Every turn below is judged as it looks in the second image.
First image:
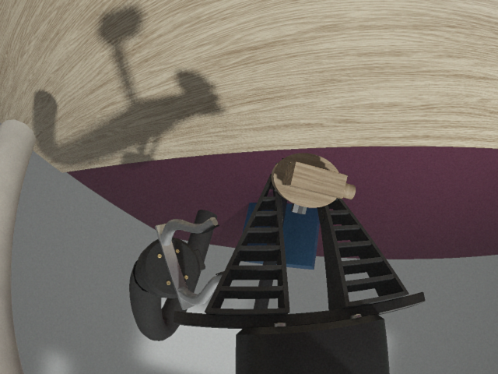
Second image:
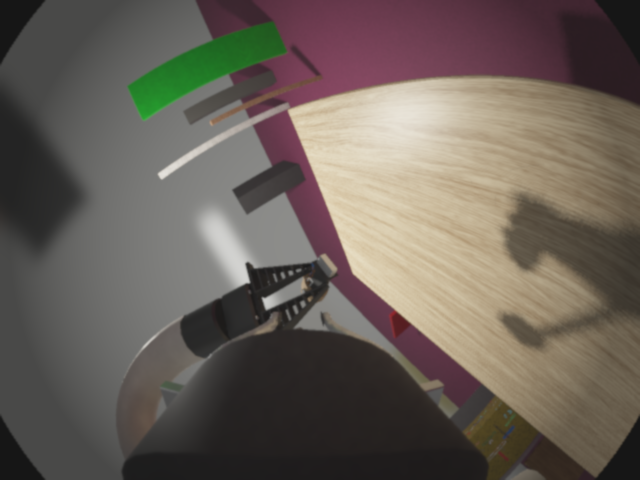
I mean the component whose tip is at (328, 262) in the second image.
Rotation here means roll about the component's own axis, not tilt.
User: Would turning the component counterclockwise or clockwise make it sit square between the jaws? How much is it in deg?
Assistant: Clockwise, 13°
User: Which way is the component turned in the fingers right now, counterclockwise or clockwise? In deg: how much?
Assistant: Counterclockwise, 13°
